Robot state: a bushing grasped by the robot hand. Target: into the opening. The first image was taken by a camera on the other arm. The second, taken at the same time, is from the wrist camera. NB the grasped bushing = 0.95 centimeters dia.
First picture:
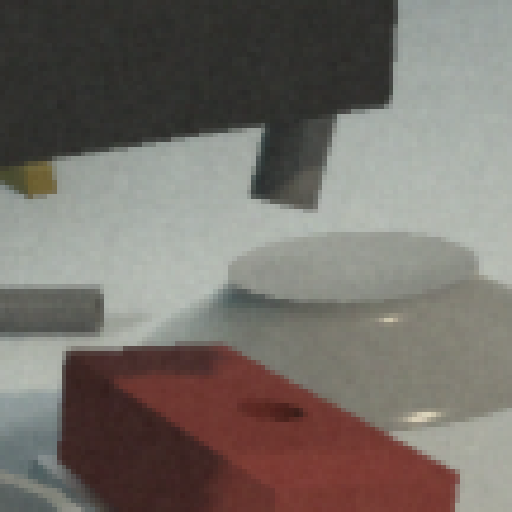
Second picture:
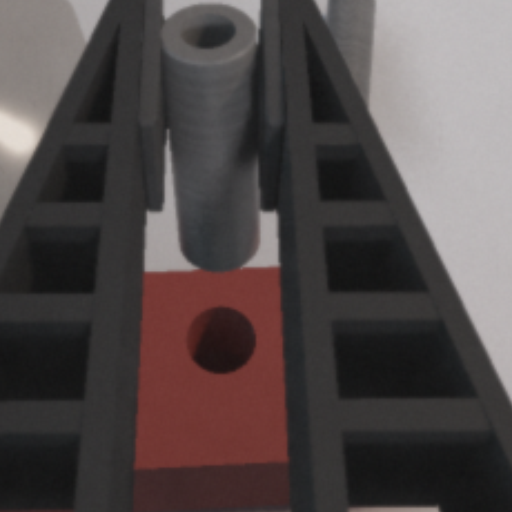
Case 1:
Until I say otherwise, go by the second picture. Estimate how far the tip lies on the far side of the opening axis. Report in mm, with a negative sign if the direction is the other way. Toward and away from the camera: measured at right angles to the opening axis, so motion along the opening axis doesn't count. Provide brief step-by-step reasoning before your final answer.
The second picture: tip at (219, 238), opening at (221, 339)
The first picture: tip at (282, 203), opening at (271, 410)
Let g be the gap along the axis, d the offset away from the second picture's camera, and s the offset to the right in the second picture
s ≈ -0.1 mm
In the second picture it looks 11.0 mm out along the axis: 0.41 g + 0.91 d = 11.0
In the first picture it looks 28.1 mm out along the axis: 0.96 g + 0.13 d - 0.24 s = 28.1
Solving: g = 29.4 mm, d = -1.2 mm
=> -1.2
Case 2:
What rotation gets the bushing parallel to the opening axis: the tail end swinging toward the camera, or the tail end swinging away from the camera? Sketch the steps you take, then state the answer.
If it were straight, the bushing would be seen about 30° from end-on
It's seen about 39° from end-on
Its tail end leans 39 - 30 = 9° away from the camera, so its tip points toward the camera
=> Toward
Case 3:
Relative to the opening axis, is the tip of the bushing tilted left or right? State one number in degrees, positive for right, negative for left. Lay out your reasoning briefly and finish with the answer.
Tip at (219, 238)
30 mm back along its center line: (208, 37)
If it were straight, that would be at (218, 71)
The difference has a component of 9.8 px left
At about 10.58 px/mm, that's 9.8 / 10.58 = 0.9 mm
Its tail end leans asin(0.9 / 30) = 2° that way, so its tip points right
=> 2
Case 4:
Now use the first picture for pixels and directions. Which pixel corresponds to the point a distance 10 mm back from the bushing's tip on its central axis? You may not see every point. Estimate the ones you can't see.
(297, 131)
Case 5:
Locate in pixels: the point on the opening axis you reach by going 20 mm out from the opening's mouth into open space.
(284, 270)
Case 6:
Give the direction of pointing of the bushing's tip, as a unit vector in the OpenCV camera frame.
[-0.21, 0.97, 0.13]
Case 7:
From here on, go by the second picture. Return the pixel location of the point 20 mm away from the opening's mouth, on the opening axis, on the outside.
(220, 268)
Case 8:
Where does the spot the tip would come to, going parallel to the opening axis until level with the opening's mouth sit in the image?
(220, 348)
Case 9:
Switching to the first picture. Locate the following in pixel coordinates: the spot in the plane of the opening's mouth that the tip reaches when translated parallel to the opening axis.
(262, 410)
